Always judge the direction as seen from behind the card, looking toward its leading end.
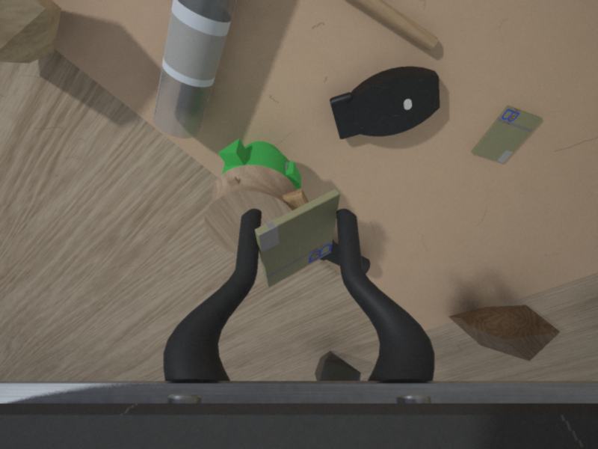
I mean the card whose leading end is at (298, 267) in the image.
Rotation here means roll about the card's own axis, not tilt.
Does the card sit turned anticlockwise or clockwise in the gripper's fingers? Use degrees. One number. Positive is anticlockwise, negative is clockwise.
32
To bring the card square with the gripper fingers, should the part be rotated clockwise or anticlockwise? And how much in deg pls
clockwise, 32°
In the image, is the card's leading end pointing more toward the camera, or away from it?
away
